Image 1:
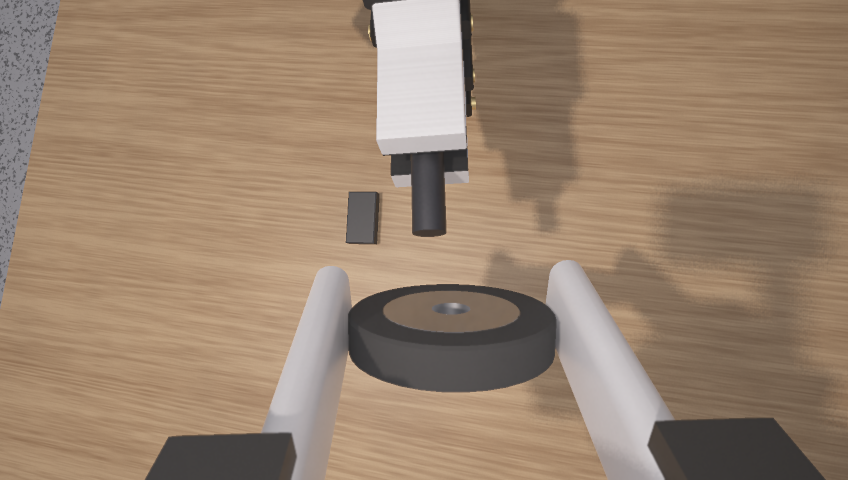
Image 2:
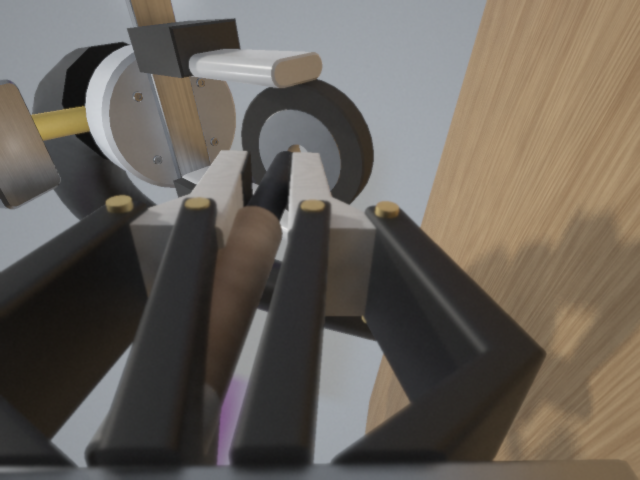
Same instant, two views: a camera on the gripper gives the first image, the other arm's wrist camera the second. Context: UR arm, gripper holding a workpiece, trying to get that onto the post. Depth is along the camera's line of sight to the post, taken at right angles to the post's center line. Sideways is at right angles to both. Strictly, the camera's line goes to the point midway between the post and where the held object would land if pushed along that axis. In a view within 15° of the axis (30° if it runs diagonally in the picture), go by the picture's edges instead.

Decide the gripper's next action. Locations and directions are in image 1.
Swing the workpiece's rear end 2 deg right and 21 deg closer to the camera, pivoting on its leading end. Move the workpiece 5.3 mm left. Then guide it straight on.

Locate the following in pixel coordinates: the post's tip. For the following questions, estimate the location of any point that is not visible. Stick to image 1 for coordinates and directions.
[429, 233]

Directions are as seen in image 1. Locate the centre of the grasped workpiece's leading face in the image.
[450, 308]

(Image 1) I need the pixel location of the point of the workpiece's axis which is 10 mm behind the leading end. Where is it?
[450, 343]

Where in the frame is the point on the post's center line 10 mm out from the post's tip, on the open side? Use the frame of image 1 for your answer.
[430, 268]

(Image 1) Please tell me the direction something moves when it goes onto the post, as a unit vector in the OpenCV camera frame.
[-0.03, -0.98, 0.20]

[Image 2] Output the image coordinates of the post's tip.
[287, 164]

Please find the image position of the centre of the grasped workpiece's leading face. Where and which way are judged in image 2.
[298, 157]

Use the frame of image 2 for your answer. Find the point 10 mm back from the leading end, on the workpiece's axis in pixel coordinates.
[310, 148]

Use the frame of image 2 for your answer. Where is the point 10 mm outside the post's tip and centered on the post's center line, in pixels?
[292, 154]

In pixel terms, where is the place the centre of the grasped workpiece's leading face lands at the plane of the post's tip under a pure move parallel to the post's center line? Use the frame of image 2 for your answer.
[288, 178]

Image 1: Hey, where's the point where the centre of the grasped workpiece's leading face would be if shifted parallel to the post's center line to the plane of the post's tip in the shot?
[448, 232]
